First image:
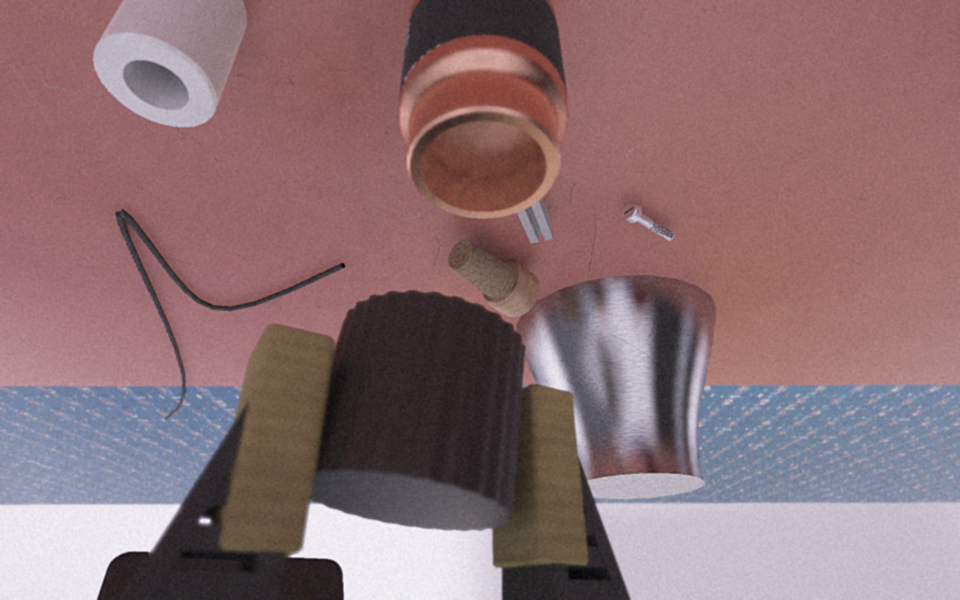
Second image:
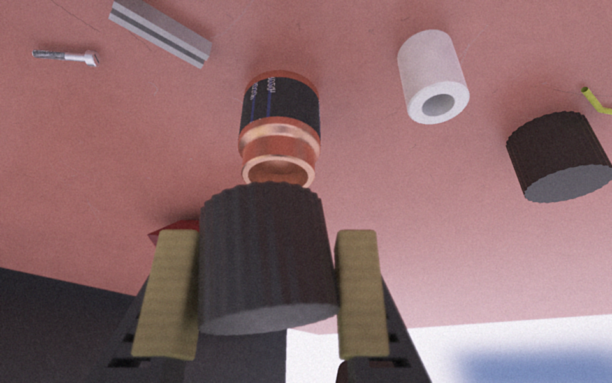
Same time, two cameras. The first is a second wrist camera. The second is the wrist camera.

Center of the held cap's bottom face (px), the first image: (434, 343)
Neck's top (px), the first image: (483, 171)
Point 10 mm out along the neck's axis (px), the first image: (484, 213)
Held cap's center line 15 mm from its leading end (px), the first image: (419, 418)
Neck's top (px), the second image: (278, 177)
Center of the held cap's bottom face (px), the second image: (262, 213)
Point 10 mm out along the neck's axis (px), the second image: (277, 200)
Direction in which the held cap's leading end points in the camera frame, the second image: [-0.14, -0.86, 0.49]
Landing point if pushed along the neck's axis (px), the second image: (267, 142)
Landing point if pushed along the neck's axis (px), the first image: (439, 236)

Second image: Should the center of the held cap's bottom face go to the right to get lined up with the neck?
Yes

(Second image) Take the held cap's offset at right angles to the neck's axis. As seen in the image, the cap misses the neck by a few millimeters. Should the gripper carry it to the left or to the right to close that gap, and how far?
To the right, 4.4 mm

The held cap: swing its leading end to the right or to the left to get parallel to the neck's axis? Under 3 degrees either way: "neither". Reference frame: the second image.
Right

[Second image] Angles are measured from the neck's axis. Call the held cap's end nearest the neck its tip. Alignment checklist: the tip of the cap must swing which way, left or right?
right

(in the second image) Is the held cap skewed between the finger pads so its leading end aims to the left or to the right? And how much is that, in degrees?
8 degrees left

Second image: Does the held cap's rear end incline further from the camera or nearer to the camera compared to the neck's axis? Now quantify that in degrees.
1 degree nearer

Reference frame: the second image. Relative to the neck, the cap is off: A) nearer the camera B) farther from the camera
A

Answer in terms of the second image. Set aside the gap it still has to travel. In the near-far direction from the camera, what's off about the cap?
It's too near the camera.

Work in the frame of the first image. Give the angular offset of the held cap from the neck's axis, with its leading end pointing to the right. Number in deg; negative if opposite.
7

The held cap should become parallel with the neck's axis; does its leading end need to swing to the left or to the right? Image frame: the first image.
Left
